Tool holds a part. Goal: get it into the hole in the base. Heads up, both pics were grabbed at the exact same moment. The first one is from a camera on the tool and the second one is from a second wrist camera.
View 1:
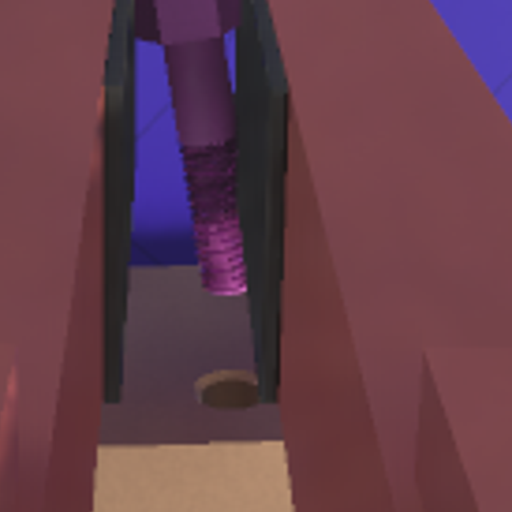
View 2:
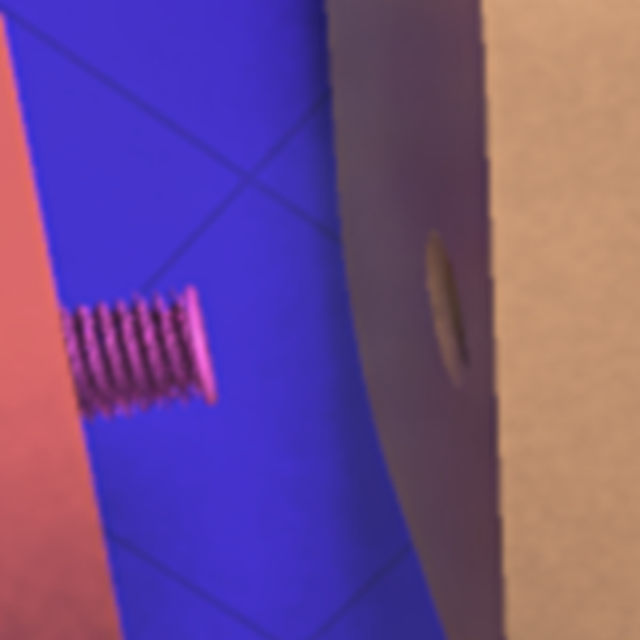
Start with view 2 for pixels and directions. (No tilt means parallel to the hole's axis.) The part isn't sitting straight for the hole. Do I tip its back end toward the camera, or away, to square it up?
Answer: Toward
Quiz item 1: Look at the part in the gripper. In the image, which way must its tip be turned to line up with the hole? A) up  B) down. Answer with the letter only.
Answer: B
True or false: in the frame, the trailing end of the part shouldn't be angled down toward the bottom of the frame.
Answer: True
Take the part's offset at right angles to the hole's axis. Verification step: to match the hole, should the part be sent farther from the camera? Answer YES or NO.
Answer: YES
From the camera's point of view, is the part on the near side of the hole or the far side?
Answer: The near side.
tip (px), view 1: (232,282)
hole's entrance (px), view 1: (231,389)
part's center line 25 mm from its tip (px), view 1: (192,33)
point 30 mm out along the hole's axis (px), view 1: (221,103)
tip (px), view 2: (205,344)
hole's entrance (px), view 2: (446,308)
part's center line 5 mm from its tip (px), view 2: (107,359)
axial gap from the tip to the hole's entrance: 12 mm
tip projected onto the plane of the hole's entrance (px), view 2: (454,322)
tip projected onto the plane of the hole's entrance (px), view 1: (236,397)
